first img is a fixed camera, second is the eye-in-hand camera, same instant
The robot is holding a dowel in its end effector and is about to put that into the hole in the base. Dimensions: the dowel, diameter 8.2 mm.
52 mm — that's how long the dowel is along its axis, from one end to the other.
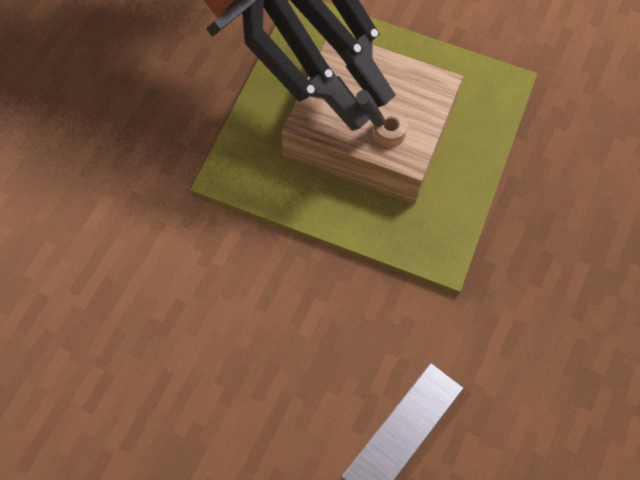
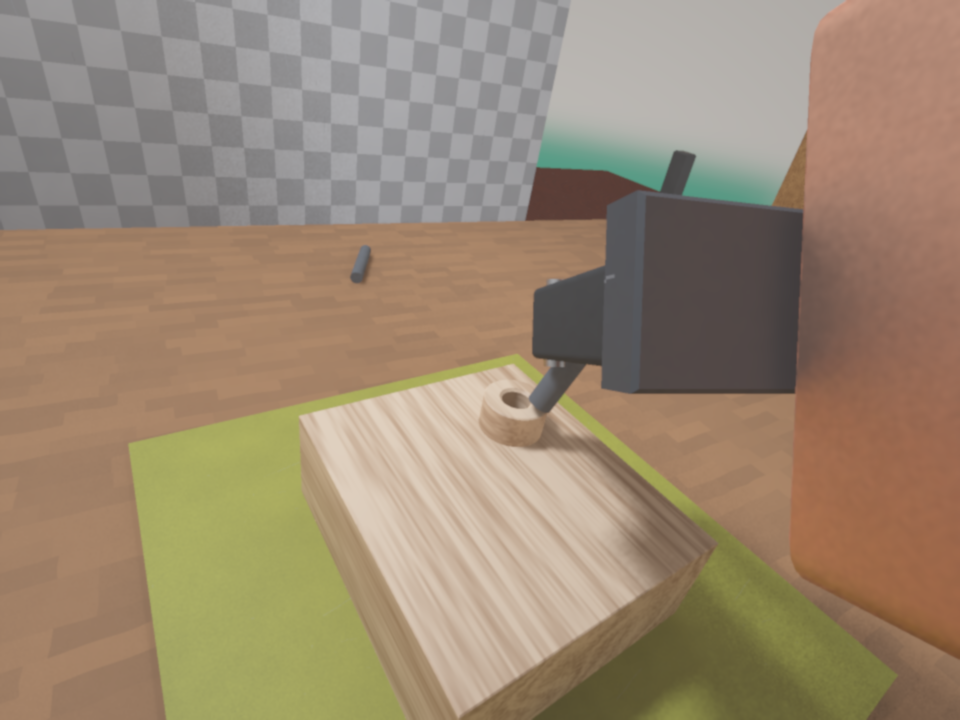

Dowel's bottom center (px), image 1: (378, 120)
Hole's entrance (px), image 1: (391, 123)
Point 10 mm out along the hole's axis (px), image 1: (392, 115)
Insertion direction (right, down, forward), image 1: [-0.02, 0.40, 0.92]
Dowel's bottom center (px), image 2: (539, 404)
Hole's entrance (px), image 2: (516, 398)
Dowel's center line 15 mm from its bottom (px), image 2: (566, 367)
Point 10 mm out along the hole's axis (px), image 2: (523, 372)
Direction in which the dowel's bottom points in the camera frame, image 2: [-0.50, 0.77, 0.40]
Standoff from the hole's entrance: 2.5 mm
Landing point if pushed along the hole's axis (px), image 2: (537, 410)
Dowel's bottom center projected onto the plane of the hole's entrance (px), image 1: (378, 122)
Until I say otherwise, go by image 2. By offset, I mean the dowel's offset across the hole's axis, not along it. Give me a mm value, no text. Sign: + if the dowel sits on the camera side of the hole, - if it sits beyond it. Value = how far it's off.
3.5
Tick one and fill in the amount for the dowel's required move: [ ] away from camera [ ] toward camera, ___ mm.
Away from camera, 3.5 mm
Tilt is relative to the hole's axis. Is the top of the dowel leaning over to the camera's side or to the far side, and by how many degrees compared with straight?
To the far side, 10 degrees.
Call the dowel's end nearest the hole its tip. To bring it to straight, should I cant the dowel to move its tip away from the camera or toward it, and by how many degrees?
Tip away from the camera, 10°
